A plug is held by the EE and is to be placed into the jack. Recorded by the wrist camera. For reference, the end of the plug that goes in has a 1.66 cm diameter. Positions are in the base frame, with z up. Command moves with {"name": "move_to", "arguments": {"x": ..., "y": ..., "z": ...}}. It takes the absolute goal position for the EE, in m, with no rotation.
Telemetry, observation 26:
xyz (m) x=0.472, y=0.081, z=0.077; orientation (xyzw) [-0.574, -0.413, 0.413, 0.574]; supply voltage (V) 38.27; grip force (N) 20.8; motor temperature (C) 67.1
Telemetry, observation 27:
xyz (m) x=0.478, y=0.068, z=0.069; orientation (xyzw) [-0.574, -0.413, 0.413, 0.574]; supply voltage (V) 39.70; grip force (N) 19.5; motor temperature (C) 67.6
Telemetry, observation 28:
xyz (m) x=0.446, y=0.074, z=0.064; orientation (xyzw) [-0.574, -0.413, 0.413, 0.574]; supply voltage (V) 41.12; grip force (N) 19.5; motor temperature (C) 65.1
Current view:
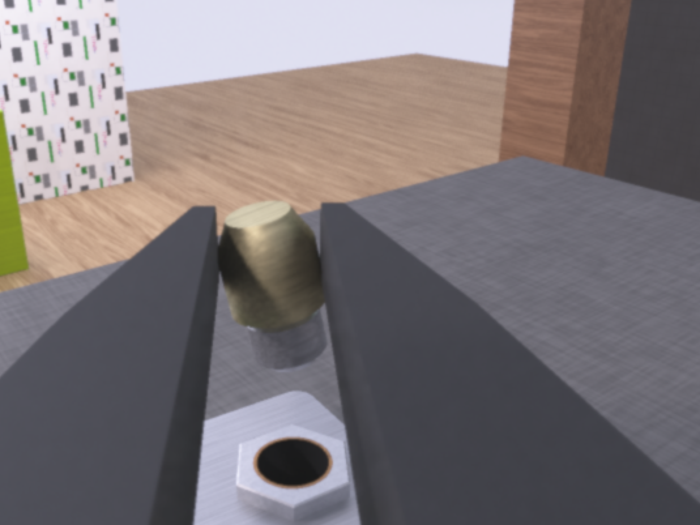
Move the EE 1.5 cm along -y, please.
{"name": "move_to", "arguments": {"x": 0.446, "y": 0.059, "z": 0.064}}
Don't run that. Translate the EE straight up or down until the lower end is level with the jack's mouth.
{"name": "move_to", "arguments": {"x": 0.446, "y": 0.074, "z": 0.036}}
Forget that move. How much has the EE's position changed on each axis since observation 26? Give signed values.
x=-0.026, y=-0.007, z=-0.013
